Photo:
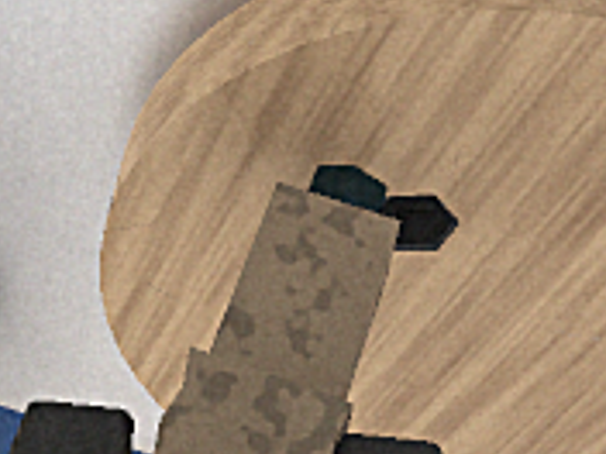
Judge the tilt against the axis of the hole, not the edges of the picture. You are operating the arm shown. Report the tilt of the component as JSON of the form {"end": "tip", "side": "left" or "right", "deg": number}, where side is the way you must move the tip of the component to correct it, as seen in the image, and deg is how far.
{"end": "tip", "side": "left", "deg": 15}
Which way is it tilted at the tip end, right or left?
right
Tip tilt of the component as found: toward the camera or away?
As found, the tip is tilted 15° toward the camera.
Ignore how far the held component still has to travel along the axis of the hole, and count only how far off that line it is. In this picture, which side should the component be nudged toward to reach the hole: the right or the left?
It should be nudged toward the right.
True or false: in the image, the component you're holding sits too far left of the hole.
True
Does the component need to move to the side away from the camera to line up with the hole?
Yes
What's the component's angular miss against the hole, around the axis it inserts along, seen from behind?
19 degrees counterclockwise
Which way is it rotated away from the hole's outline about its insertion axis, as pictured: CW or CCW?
CCW
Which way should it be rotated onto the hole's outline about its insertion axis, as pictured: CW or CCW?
CW
